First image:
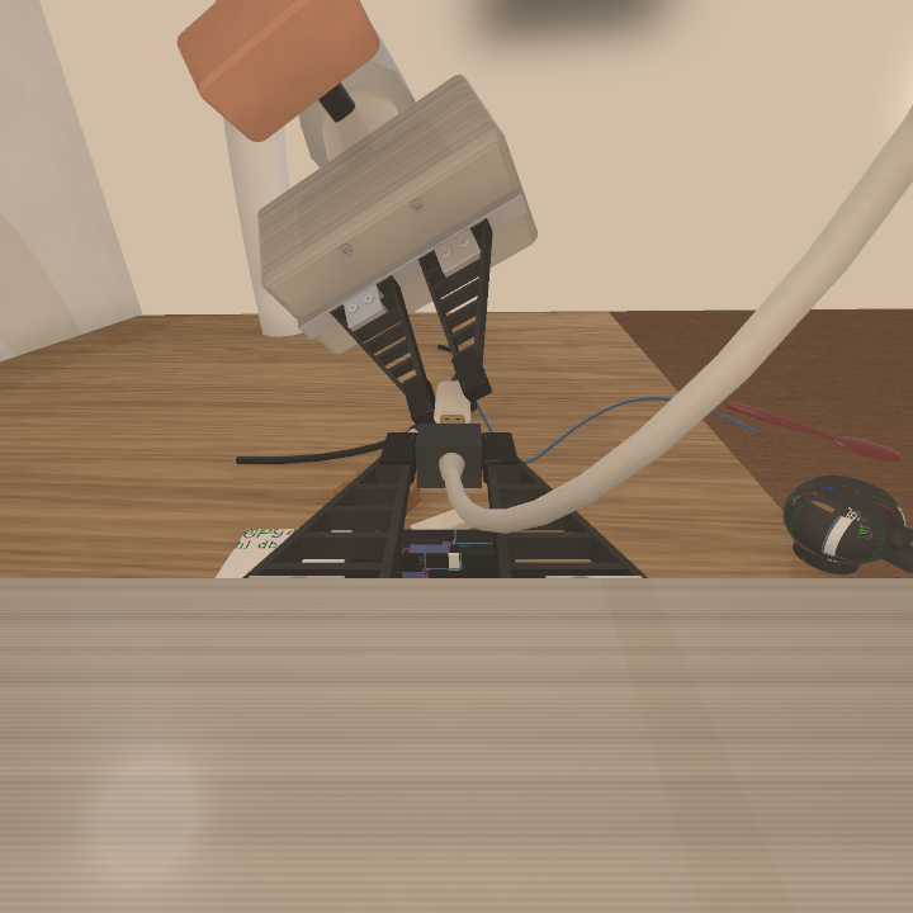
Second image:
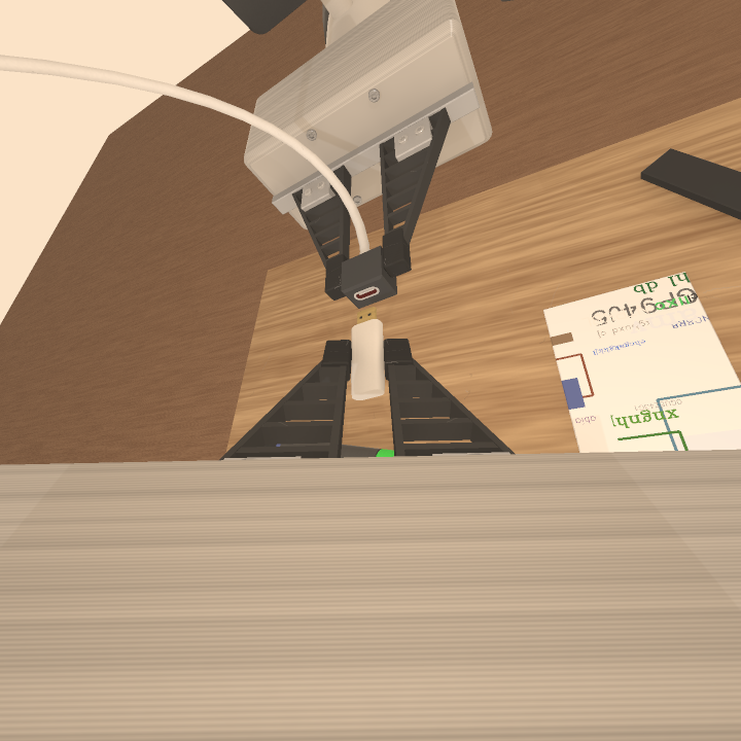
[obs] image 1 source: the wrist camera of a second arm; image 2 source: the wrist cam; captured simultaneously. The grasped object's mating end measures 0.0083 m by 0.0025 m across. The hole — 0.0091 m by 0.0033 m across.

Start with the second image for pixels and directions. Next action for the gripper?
It's lined up and straight, so push it straight in.
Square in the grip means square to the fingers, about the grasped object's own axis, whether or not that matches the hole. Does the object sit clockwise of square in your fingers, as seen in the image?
No
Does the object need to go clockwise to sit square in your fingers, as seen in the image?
Yes
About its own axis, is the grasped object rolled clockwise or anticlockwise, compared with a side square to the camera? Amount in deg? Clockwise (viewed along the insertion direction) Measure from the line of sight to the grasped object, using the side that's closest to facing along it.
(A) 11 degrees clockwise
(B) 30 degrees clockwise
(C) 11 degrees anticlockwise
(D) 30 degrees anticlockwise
D
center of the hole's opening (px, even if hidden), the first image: (452, 438)
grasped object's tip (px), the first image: (452, 426)
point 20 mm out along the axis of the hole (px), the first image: (452, 412)
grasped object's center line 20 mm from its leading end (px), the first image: (452, 403)
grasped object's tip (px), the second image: (366, 310)
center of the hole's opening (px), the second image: (366, 293)
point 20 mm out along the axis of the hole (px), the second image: (367, 336)
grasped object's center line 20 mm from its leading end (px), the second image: (367, 355)
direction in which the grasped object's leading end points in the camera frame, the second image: [-0.02, -0.88, 0.48]
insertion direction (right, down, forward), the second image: [-0.02, -0.88, 0.48]
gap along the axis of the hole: 8.4 mm
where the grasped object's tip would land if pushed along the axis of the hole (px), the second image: (366, 293)
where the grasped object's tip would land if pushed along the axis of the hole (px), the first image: (452, 438)
